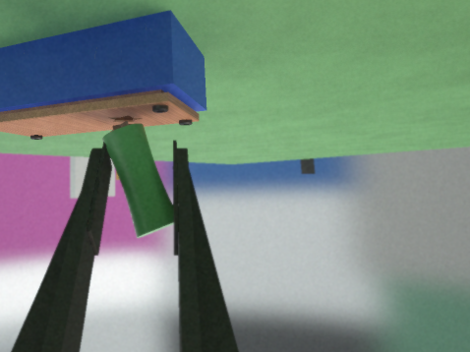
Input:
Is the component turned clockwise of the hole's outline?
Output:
Yes.

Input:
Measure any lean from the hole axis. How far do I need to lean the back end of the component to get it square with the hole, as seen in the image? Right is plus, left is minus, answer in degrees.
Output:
-18°

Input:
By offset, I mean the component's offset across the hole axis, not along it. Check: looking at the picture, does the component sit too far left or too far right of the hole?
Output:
Too far left

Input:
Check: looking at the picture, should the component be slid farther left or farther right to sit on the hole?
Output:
Farther right

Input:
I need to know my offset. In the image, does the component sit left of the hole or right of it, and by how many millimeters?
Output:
Left of it, 2 mm

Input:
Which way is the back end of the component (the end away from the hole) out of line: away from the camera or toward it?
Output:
Toward it
